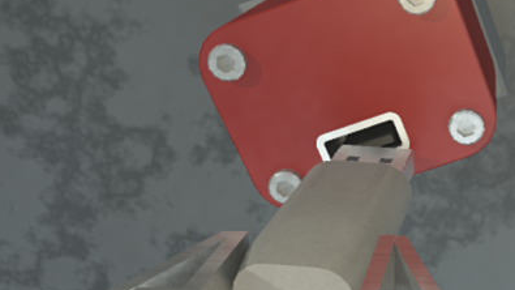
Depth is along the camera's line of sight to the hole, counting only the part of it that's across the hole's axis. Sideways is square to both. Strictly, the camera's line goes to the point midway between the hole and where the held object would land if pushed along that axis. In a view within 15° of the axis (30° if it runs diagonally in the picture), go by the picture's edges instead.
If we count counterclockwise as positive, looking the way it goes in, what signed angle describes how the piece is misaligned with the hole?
-21°
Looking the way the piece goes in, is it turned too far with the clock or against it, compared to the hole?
With it
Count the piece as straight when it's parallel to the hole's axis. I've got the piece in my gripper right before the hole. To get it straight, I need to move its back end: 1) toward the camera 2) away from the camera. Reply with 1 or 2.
1
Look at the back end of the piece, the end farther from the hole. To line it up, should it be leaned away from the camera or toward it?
Toward it
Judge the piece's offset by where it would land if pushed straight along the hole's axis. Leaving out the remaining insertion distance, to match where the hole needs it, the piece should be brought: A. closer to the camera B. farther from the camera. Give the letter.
A
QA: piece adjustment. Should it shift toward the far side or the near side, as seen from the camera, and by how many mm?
Near side, 0.8 mm
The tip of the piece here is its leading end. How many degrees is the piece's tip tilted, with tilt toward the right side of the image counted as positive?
5°
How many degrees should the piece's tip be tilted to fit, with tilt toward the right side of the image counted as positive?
-5°
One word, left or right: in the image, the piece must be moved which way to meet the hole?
left
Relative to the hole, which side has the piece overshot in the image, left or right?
Right
